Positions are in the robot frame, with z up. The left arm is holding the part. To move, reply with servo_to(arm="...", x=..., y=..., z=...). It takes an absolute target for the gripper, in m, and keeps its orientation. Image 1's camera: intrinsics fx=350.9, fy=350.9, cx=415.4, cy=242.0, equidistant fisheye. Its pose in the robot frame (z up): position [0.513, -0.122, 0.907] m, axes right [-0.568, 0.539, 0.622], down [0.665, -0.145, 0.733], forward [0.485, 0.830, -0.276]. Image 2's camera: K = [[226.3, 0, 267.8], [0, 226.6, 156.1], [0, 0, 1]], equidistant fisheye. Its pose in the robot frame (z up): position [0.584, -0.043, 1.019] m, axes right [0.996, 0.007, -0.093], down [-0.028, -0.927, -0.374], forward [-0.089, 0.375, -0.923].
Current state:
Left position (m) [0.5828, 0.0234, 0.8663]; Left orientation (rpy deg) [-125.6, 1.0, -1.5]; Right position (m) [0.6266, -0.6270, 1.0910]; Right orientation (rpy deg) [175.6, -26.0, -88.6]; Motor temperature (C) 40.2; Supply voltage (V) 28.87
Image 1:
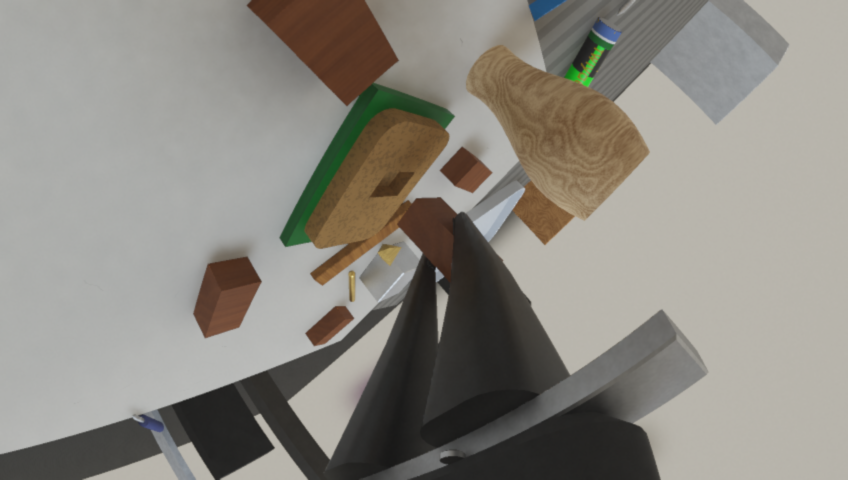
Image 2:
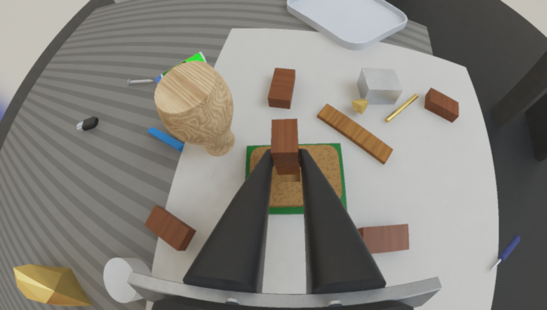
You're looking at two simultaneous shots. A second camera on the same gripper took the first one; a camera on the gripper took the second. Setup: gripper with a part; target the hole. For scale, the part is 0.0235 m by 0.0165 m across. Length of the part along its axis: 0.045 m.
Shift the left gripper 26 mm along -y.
servo_to(arm="left", x=0.5828, y=-0.0026, z=0.8663)
